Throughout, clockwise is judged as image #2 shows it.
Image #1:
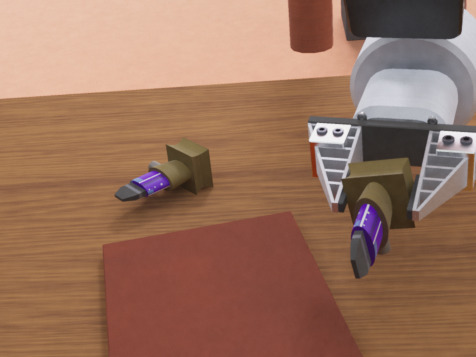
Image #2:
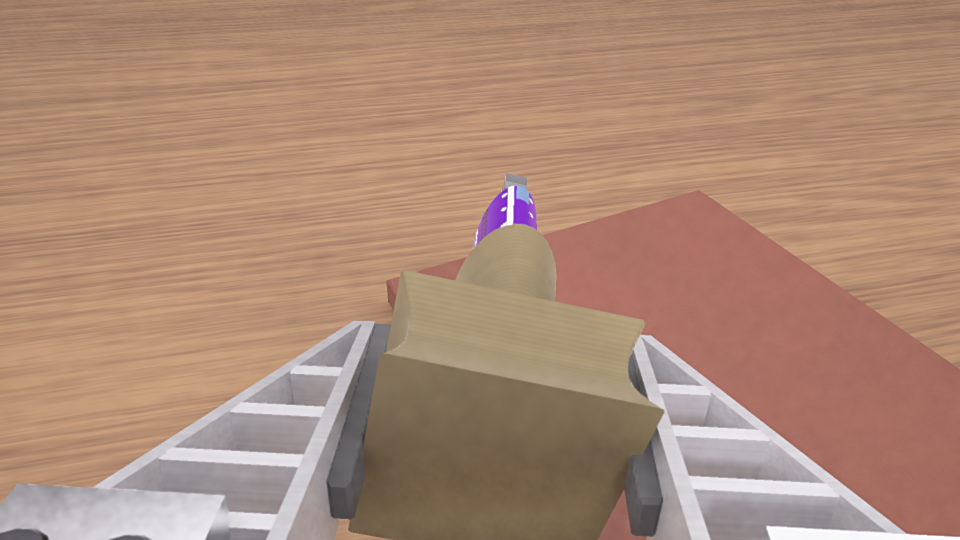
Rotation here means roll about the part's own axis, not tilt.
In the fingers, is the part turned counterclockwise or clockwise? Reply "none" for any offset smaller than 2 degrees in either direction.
Clockwise
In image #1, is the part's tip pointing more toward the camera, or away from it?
Toward
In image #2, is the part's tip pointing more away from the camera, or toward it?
Away
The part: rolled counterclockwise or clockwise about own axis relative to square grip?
Clockwise
